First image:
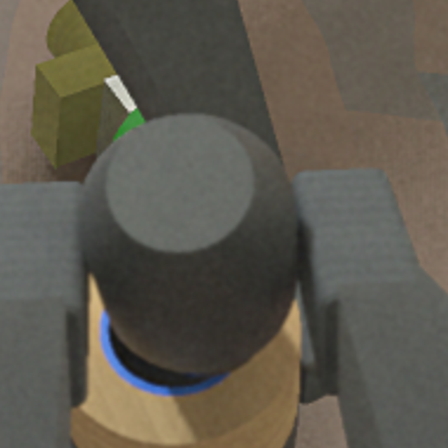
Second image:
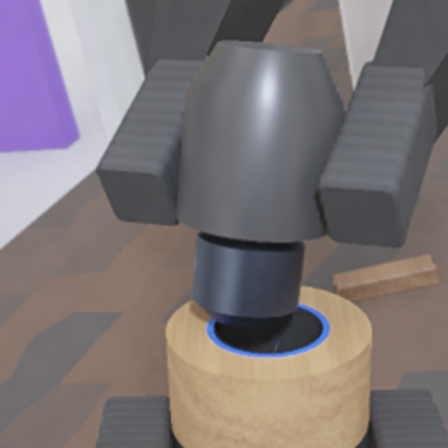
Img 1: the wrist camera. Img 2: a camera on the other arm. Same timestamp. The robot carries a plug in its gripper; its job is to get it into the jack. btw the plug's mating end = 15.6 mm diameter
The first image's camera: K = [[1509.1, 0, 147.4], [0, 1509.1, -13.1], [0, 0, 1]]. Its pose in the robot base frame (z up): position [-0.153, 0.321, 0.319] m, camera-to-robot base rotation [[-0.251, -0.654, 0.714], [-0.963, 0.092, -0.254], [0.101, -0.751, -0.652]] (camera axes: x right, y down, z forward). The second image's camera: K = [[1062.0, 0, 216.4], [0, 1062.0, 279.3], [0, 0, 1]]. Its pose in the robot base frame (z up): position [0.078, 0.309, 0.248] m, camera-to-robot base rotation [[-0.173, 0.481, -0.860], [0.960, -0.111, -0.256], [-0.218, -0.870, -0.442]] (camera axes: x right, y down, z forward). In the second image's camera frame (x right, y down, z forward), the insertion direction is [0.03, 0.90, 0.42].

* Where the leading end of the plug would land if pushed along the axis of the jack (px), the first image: (206, 324)
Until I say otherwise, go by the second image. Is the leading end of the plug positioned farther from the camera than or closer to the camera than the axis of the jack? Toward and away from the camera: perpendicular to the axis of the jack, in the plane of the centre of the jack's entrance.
Farther
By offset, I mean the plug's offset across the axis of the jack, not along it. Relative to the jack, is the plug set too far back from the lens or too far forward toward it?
Too far back from the lens, 1 mm.
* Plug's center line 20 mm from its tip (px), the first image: (193, 254)
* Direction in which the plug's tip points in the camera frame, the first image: [0.10, 0.53, 0.84]
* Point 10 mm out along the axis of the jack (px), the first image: (171, 281)
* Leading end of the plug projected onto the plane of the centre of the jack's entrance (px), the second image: (243, 323)
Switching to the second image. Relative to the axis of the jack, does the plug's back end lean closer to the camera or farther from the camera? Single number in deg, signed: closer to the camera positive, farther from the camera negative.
-9
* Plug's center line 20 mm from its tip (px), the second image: (257, 180)
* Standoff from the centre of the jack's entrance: 1 mm
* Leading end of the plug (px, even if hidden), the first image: (206, 318)
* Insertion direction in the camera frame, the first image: [0.06, 0.68, 0.73]
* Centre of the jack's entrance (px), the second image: (268, 327)
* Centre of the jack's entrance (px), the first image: (174, 327)
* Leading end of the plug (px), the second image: (243, 315)
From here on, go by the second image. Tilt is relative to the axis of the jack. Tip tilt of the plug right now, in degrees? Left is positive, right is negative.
+7°
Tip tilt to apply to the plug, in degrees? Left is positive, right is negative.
-7°
